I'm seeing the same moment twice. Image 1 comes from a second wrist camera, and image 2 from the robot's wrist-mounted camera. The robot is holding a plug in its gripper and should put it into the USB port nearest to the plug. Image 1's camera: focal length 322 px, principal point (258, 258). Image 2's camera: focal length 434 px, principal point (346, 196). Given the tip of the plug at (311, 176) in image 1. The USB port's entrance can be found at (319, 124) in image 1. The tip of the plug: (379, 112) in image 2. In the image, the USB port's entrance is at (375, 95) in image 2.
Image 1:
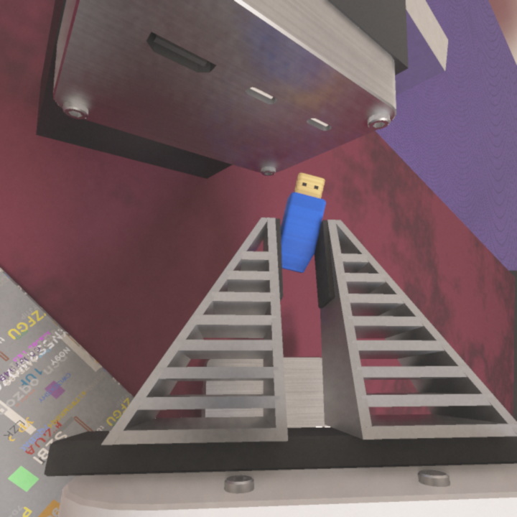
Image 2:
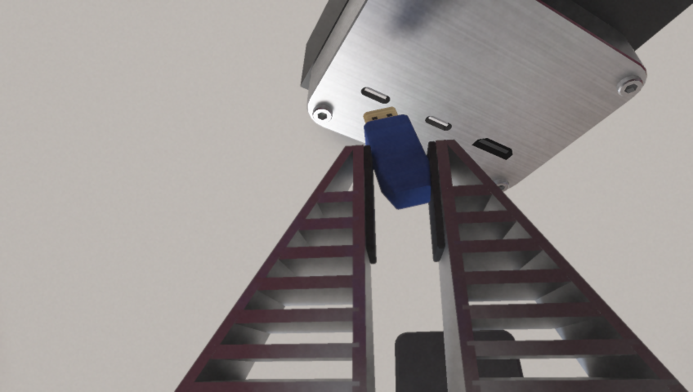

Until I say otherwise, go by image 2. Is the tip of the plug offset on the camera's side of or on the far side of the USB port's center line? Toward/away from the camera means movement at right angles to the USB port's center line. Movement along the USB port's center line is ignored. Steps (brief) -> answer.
Image 2: tip at (379, 112), USB port at (375, 95)
Image 1: tip at (311, 176), USB port at (319, 124)
Let g be the gap along the axis, d the offset away from image 2's camera, and s the offset to the right in image 2
s ≈ 0.8 mm
In image 2 it looks 4.2 mm out along the axis: 0.63 g + 0.77 d = 4.2
In image 1 it looks 14.3 mm out along the axis: 0.88 g - 0.45 d - 0.14 s = 14.3
Solving: g = 13.5 mm, d = -5.6 mm
Final answer: Camera's side
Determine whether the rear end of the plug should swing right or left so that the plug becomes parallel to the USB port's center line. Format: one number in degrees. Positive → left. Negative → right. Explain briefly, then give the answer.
Tip at (379, 112)
20 mm back along its center line: (400, 167)
If it were straight, that would be at (380, 174)
The difference has a component of 20.0 px right
At about 4.62 px/mm, that's 20.0 / 4.62 = 4.3 mm
Its rear end leans asin(4.3 / 20) = 12° that way, so its tip points left
Final answer: +12
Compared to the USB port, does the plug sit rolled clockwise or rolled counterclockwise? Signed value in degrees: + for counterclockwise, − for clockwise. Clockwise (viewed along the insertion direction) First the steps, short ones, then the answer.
Across its tip, its midline runs from (362, 116) to (395, 109)
Matched to the USB port, that would run from (364, 108) to (392, 117)
So it's rolled about 34° counterclockwise
Final answer: +34
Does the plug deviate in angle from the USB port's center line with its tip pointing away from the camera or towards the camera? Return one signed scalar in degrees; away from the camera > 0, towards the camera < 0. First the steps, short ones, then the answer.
Tip at (379, 112)
20 mm back along its center line: (400, 167)
If it were straight, that would be at (380, 174)
The difference has a component of 4.0 px towards the camera
At about 3.01 px/mm, that's 4.0 / 3.01 = 1.3 mm
Its rear end leans asin(1.3 / 20) = 4° that way, so its tip points away from the camera
Final answer: +4
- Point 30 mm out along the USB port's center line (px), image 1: (320, 226)
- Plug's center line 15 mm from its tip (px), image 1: (300, 224)
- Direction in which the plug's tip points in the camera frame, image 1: [0.23, -0.97, 0.06]
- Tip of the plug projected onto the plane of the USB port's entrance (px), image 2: (378, 78)
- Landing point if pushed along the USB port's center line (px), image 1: (311, 134)
